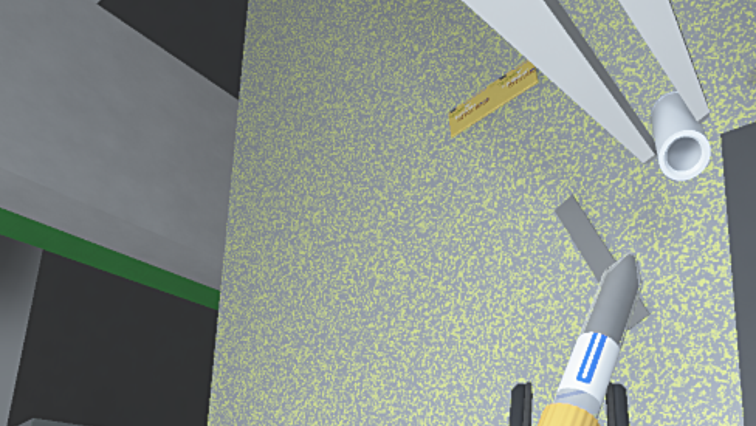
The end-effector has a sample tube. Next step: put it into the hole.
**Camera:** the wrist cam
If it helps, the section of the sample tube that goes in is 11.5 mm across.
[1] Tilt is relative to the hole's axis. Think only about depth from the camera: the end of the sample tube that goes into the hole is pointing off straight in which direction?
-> Toward the camera
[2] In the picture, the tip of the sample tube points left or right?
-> right
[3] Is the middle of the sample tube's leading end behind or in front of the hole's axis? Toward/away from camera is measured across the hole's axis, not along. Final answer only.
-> In front
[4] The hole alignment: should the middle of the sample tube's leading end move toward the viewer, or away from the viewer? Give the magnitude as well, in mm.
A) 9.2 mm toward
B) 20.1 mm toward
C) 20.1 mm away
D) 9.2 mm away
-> D
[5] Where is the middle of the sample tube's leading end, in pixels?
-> (631, 255)
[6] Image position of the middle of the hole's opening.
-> (684, 156)
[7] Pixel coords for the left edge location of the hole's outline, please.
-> (667, 161)
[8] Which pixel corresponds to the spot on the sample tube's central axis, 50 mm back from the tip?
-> (580, 395)
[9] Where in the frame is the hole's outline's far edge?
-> (687, 172)
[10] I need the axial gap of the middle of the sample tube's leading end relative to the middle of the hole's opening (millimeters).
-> 64.7 mm
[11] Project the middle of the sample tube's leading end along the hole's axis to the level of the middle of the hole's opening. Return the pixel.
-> (618, 149)
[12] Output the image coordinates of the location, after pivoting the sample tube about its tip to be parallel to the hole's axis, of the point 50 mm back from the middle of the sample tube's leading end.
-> (647, 382)
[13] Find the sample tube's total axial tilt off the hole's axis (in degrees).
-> 20.3 degrees
